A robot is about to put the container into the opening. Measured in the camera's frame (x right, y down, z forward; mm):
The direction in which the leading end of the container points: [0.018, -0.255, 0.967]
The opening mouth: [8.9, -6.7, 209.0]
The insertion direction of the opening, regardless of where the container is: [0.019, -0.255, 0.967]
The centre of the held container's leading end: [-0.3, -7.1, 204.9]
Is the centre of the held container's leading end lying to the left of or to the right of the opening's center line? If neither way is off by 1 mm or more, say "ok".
Left
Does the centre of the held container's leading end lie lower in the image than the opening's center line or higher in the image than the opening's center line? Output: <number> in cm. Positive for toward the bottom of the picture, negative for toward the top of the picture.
-0.14
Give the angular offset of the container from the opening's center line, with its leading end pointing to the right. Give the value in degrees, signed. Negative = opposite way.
0
